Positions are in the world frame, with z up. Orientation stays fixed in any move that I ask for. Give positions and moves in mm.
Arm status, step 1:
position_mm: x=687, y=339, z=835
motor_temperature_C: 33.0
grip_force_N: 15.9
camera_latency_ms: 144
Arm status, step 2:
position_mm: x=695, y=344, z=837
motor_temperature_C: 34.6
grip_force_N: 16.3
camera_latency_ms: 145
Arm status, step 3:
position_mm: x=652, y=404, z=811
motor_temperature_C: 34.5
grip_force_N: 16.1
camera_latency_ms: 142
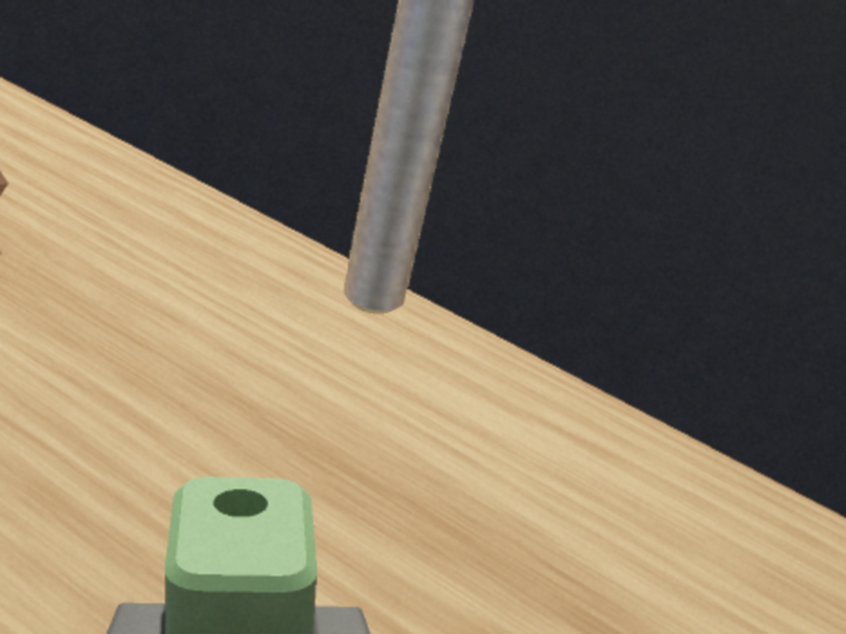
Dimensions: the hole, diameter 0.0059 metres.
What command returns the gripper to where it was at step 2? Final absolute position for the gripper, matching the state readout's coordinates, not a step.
x=695, y=344, z=837

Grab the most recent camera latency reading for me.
142 ms

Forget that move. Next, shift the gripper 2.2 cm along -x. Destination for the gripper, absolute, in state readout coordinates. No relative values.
x=630, y=404, z=811
